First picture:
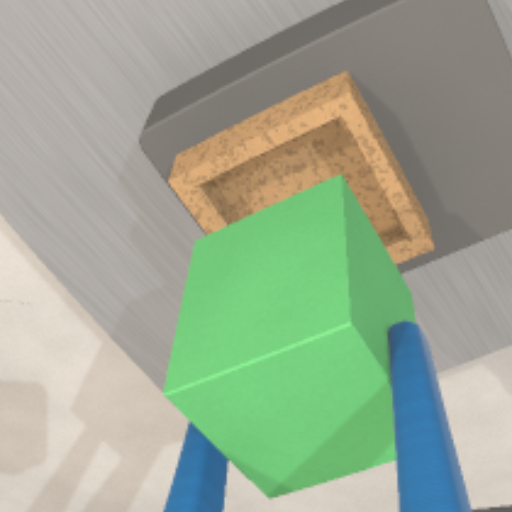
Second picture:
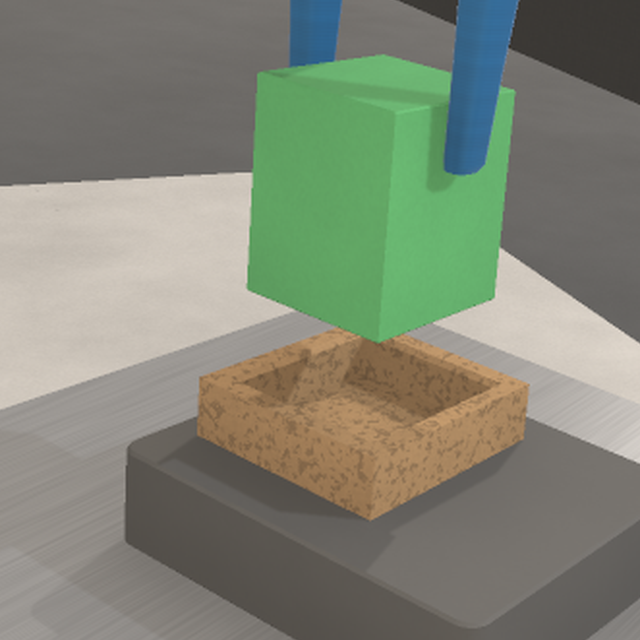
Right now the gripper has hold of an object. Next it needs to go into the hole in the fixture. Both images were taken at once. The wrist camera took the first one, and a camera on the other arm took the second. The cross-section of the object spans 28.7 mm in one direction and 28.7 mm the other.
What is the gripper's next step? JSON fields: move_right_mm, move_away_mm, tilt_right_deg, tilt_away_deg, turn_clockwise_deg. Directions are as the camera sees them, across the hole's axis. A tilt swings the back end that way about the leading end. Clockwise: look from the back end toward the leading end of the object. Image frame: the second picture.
{"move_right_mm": 0.4, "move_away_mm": 0.4, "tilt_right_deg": 0, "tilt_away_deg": 0, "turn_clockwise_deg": 0}
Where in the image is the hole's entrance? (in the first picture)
(305, 215)
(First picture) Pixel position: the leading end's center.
(306, 266)
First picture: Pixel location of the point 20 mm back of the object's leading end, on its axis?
(305, 344)
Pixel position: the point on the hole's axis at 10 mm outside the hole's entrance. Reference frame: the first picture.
(304, 245)
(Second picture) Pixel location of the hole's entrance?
(368, 380)
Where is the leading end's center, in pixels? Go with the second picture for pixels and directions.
(372, 295)
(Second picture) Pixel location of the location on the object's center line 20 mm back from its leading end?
(381, 180)
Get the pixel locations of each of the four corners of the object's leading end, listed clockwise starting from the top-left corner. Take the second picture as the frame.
(246, 290), (368, 253), (494, 299), (377, 344)
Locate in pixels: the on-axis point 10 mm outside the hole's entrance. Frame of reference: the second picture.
(373, 325)
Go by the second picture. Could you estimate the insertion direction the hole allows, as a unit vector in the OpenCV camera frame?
[-0.12, 0.96, 0.27]
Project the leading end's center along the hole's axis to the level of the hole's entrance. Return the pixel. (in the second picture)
(366, 381)
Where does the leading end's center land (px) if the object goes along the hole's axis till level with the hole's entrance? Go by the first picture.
(306, 217)
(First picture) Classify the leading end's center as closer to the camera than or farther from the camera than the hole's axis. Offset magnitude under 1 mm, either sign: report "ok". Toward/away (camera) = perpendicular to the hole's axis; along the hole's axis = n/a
ok
